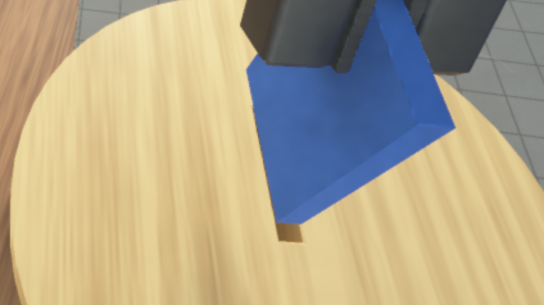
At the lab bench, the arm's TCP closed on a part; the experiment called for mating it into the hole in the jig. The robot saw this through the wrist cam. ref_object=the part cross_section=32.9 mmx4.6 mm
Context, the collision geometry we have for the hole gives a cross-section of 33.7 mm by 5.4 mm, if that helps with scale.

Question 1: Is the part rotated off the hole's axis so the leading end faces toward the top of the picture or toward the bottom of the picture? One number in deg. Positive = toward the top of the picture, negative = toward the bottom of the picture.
0
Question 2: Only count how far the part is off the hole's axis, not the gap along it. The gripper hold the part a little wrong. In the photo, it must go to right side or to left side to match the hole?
Right side
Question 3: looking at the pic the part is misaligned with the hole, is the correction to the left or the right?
to the right
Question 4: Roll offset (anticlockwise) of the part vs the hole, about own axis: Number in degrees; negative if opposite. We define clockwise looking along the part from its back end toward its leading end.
0
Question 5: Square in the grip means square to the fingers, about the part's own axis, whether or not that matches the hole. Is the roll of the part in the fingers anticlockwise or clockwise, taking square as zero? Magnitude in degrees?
0 deg
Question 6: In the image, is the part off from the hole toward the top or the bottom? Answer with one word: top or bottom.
bottom
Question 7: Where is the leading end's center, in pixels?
(271, 140)
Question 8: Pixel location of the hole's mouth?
(276, 170)
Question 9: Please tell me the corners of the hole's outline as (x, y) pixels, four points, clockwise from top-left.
(252, 106), (274, 108), (304, 242), (279, 240)
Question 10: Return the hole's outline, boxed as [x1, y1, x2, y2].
[252, 106, 304, 242]
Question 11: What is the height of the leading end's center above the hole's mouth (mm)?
26.0
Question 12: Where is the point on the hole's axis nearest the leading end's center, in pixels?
(327, 125)
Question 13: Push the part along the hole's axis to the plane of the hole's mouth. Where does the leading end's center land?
(228, 183)
